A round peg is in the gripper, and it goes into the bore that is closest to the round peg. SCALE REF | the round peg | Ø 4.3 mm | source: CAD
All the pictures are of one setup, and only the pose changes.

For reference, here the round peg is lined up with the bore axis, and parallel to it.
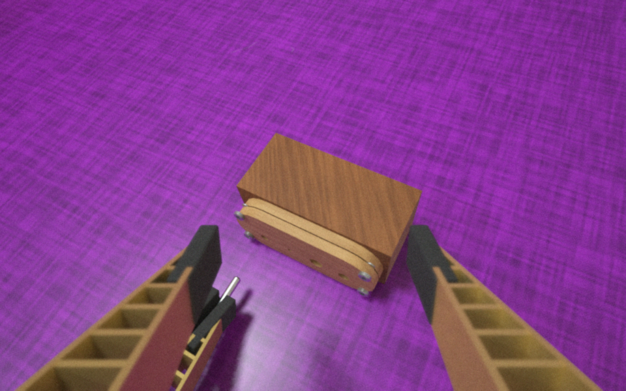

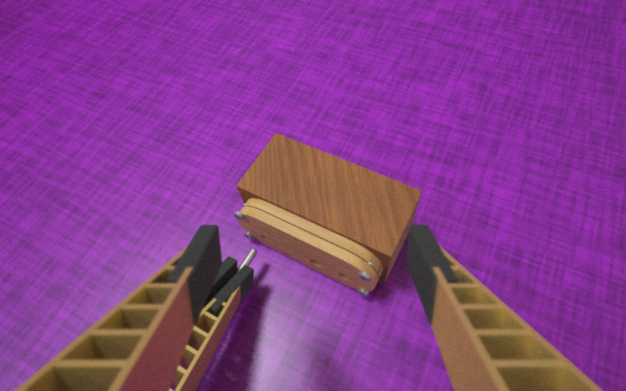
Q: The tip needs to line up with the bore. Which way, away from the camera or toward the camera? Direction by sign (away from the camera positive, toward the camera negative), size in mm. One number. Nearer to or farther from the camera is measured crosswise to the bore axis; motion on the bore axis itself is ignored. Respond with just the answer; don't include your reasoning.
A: 1
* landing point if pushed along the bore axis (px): (263, 236)
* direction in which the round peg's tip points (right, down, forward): [0.47, -0.75, 0.47]

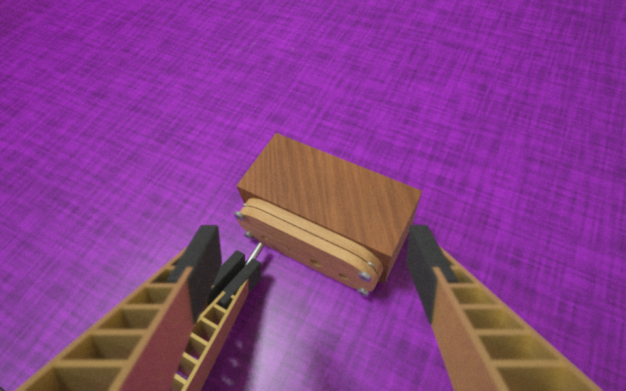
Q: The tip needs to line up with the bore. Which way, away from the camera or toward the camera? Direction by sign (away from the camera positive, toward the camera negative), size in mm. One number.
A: -3
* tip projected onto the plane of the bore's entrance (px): (264, 239)
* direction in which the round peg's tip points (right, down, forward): [0.48, -0.76, 0.44]

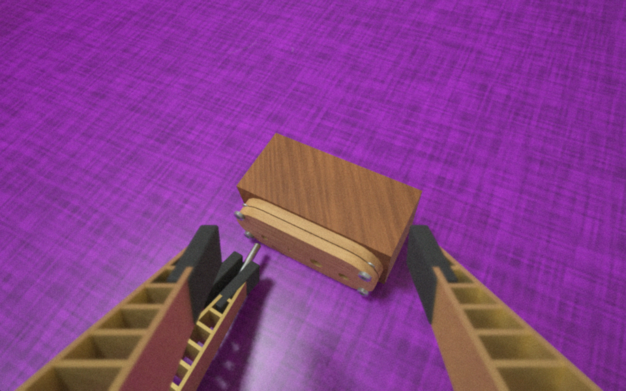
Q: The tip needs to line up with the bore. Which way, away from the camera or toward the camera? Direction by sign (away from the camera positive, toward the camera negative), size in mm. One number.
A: -3
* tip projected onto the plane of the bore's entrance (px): (262, 238)
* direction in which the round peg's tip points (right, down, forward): [0.41, -0.75, 0.51]

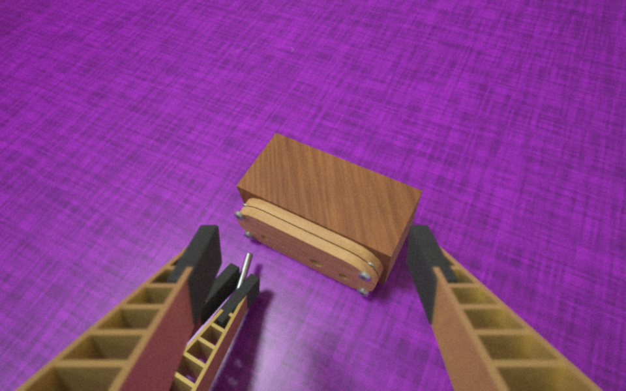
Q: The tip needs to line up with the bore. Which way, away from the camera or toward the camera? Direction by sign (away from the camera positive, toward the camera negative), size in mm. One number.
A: -4
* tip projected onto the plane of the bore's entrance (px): (260, 237)
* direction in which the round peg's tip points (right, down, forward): [0.18, -0.83, 0.52]

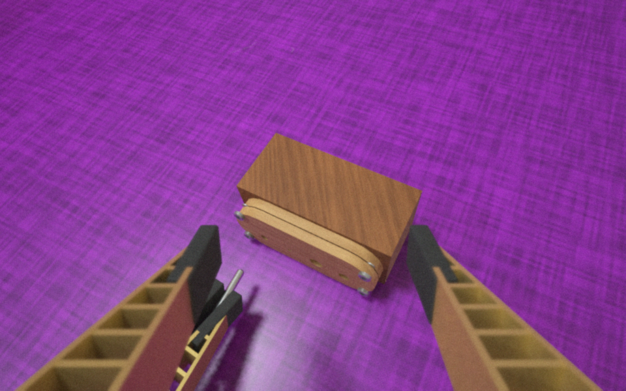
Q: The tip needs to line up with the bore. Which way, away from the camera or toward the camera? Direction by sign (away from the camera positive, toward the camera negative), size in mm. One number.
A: 4
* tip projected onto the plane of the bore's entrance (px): (264, 235)
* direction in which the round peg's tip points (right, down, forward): [0.39, -0.73, 0.56]

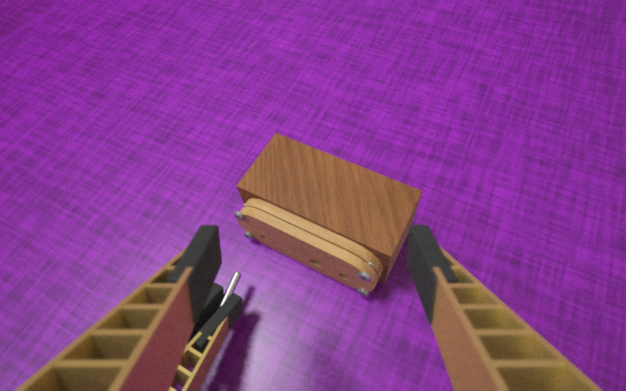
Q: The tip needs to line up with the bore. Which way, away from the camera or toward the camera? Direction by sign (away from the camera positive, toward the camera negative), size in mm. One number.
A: 1
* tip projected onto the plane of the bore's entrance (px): (262, 235)
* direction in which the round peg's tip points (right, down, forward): [0.33, -0.82, 0.47]
